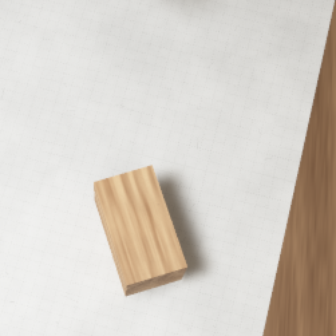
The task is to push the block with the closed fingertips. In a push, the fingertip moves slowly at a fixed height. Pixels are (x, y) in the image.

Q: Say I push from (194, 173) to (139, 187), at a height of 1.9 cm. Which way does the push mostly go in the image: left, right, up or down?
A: left

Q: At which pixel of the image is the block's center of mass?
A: (138, 232)

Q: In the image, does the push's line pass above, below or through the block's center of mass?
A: Above it

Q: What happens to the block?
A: It slides, and turns counterclockwise by about 20° (seen from above).
